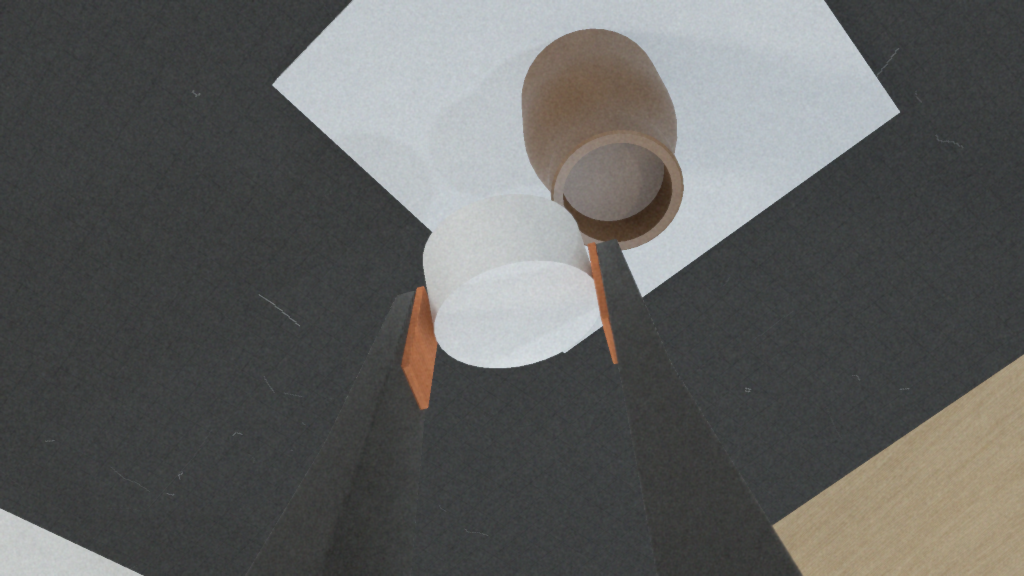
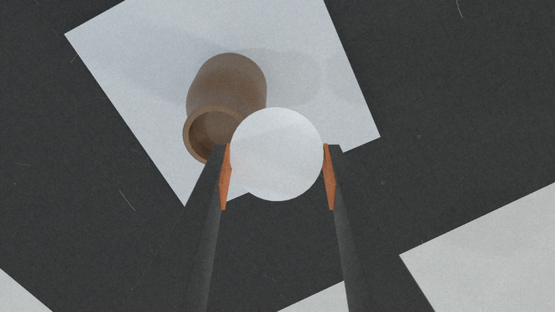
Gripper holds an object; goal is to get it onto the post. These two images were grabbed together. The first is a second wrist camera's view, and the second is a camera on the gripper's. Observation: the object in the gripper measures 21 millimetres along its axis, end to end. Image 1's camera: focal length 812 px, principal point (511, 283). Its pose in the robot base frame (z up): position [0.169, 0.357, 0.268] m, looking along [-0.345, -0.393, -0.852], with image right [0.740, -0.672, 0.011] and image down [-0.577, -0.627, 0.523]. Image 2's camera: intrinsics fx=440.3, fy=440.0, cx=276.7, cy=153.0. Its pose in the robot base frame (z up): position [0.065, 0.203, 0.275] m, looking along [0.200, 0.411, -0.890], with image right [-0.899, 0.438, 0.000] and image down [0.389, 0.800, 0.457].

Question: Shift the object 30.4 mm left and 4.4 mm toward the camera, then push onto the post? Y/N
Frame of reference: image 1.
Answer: No. That move goes the wrong way. Swing the object's back end 8° left and 20° toward the camera, pivoting on its leading end. Move the object 30.4 mm right and 4.4 mm toward the camera. Then push it straight on.
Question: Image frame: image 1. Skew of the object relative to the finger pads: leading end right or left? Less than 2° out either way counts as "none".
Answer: left
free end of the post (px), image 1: (617, 194)
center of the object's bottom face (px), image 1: (502, 251)
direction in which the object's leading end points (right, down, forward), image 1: [-0.19, -0.75, 0.63]
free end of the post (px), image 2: (216, 137)
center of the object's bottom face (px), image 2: (280, 149)
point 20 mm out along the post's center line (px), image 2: (211, 156)
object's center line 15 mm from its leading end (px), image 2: (277, 153)
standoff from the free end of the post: 13.6 mm
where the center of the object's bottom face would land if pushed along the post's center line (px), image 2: (279, 137)
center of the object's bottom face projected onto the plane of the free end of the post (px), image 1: (502, 226)
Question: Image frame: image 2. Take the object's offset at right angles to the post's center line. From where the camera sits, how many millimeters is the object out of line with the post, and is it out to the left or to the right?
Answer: 30.3 mm, to the right
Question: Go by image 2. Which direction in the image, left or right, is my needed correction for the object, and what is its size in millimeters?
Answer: Left, 30.3 mm
